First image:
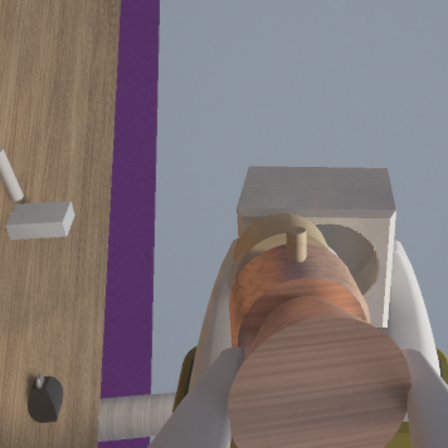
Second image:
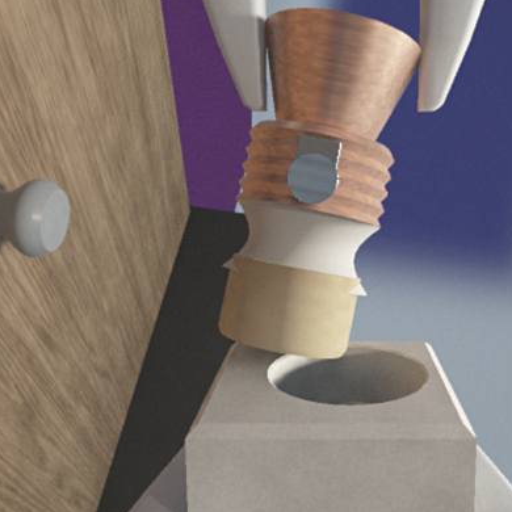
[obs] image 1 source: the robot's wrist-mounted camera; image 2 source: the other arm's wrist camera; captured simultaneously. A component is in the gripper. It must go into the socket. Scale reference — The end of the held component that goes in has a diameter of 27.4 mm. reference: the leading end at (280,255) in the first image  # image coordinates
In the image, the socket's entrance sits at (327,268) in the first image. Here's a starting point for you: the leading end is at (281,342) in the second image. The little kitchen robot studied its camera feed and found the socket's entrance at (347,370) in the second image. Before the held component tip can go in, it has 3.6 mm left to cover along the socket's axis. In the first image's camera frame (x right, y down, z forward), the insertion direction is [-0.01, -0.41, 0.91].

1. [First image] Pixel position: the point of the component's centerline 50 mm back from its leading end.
(308,354)
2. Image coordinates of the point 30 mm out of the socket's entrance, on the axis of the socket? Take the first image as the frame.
(326,338)
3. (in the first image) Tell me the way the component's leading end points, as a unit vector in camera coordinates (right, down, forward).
[-0.21, -0.24, 0.95]
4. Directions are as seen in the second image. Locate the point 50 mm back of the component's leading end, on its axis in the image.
(329,112)
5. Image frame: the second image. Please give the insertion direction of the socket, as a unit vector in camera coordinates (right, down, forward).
[0.00, 0.99, 0.13]
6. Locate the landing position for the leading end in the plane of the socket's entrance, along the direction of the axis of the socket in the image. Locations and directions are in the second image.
(281,358)
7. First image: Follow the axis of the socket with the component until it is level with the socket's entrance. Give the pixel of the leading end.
(281,248)
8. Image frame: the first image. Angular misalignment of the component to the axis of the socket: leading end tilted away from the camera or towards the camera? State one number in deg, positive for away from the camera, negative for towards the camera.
11
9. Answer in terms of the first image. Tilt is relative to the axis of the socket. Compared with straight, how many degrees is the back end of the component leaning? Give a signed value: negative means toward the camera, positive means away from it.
-11°
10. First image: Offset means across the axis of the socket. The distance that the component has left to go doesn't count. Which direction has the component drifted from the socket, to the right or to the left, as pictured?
It has drifted to the left.
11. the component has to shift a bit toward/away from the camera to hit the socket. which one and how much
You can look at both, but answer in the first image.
away, 6.1 mm
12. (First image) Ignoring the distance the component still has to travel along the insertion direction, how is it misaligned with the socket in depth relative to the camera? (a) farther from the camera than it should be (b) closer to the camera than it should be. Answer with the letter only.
b
